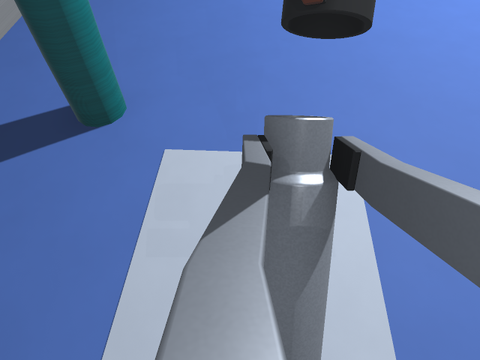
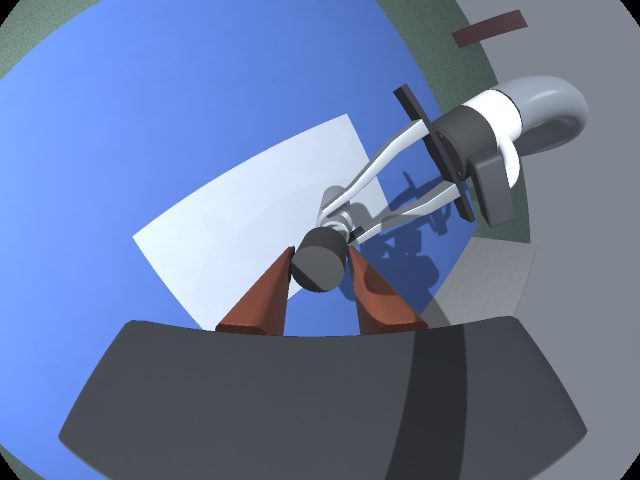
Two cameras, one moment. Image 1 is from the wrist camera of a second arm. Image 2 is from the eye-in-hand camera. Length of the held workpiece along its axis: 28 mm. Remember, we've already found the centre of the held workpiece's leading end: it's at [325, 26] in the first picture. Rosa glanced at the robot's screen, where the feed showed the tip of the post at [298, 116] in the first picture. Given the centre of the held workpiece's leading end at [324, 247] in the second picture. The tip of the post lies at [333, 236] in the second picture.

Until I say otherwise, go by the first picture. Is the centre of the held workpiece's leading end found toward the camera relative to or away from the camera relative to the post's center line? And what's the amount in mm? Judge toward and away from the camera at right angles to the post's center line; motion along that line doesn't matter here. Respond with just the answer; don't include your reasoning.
3 mm away
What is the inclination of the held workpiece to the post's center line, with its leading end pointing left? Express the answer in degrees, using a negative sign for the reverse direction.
3
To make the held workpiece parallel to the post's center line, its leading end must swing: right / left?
right
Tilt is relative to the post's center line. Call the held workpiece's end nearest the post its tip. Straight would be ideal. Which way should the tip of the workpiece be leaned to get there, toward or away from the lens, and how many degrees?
Away from the lens, 4°
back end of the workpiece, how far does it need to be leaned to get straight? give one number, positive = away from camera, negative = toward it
-4°
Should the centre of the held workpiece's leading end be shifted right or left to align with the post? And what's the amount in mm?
6 mm left
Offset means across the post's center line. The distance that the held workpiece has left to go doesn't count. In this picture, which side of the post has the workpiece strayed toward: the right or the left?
It has strayed toward the right.
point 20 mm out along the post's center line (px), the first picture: [302, 54]
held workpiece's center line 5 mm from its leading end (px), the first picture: [327, 10]
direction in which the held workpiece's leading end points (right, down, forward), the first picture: [-0.09, 0.98, 0.17]
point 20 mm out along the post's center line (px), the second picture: [333, 248]
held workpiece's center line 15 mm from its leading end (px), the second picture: [320, 259]
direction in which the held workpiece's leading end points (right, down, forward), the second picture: [0.17, -0.41, 0.90]
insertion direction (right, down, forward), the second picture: [0.08, -0.43, 0.90]
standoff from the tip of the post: 29 mm
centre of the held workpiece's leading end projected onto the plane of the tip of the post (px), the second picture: [326, 229]
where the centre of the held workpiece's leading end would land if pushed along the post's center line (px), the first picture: [317, 116]
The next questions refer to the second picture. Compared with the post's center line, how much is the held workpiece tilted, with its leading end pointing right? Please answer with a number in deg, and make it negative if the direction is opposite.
5
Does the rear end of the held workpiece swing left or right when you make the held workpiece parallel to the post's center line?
right
